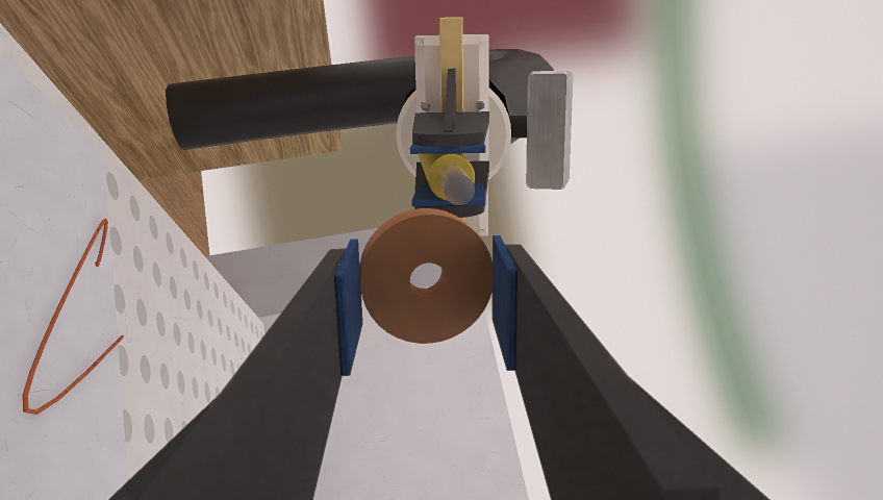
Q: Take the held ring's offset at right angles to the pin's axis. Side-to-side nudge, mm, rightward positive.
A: 10.4 mm

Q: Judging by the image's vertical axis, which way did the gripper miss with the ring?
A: Down

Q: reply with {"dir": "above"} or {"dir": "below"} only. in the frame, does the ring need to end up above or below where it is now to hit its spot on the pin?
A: {"dir": "above"}

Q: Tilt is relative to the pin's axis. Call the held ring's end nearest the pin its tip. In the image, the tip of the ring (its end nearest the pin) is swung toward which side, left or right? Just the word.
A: left

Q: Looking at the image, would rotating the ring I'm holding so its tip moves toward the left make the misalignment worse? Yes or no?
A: Yes
